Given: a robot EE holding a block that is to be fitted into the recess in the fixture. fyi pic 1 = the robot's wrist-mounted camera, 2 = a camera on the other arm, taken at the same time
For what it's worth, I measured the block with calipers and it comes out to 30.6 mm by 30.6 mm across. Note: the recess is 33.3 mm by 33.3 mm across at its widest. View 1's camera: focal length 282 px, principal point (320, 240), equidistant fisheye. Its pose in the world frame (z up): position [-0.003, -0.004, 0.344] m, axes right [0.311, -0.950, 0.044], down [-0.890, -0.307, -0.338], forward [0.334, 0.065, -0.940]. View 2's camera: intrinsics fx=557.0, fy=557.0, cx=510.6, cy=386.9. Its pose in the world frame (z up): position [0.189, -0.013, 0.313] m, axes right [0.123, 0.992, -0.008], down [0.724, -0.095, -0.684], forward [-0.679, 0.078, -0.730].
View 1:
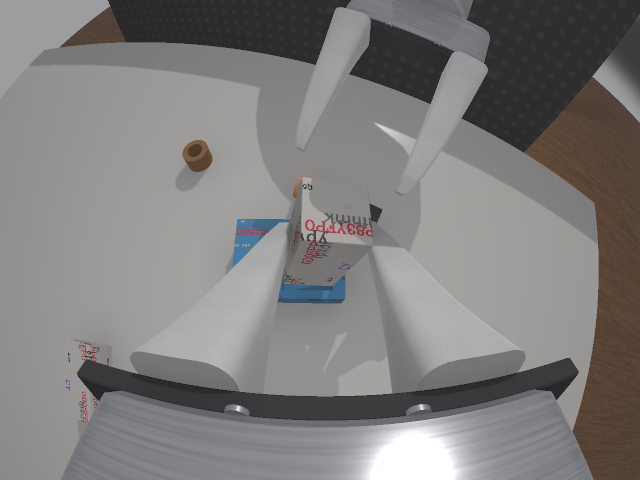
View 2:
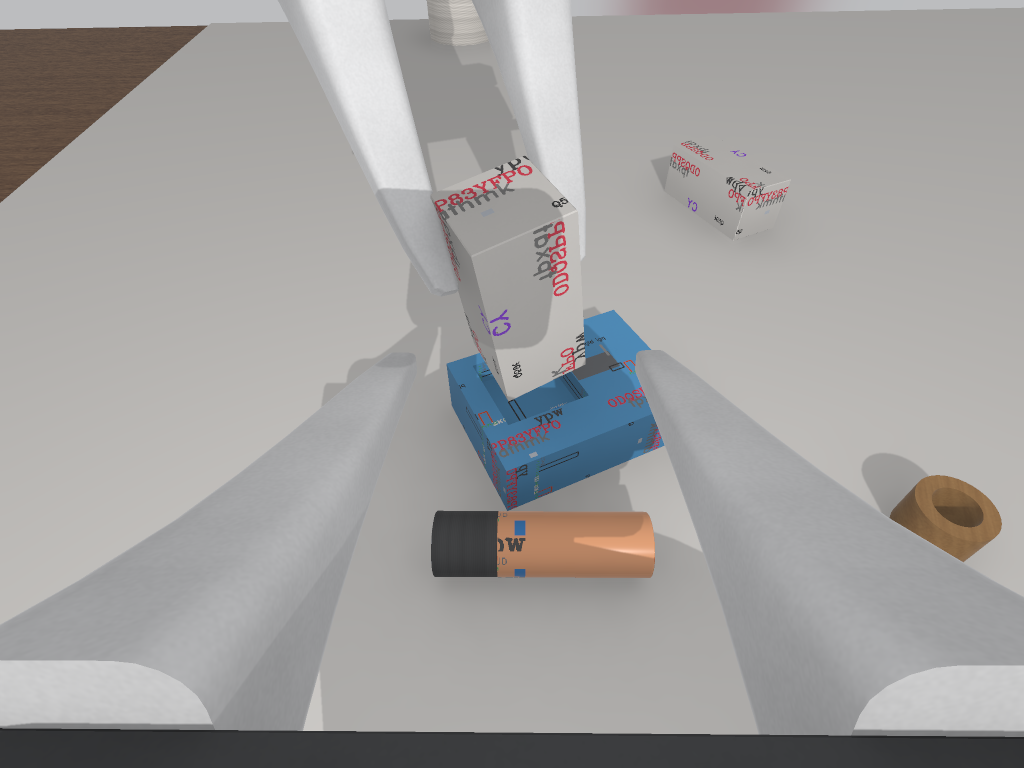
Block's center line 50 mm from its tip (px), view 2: (508, 249)

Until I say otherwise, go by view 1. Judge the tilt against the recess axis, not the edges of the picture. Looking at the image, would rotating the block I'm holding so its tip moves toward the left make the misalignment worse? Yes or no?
Yes

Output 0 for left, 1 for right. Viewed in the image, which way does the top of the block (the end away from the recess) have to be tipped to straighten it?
0
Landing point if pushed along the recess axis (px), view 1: (308, 267)
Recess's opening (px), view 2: (529, 380)
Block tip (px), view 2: (528, 354)
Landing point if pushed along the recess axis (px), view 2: (527, 379)

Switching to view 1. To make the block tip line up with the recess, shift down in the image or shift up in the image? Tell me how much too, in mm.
Up, 0.7 mm
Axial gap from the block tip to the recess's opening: 13.4 mm
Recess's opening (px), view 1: (307, 266)
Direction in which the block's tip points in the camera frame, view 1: [-0.22, 0.40, 0.89]
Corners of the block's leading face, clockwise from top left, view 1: (285, 237), (330, 241), (332, 286), (283, 283)
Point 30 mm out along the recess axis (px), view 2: (530, 319)

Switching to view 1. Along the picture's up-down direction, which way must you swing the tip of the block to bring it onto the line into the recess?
Upward
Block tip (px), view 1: (308, 261)
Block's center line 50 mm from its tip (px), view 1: (327, 227)
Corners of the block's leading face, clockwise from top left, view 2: (474, 343), (545, 310), (585, 364), (508, 402)
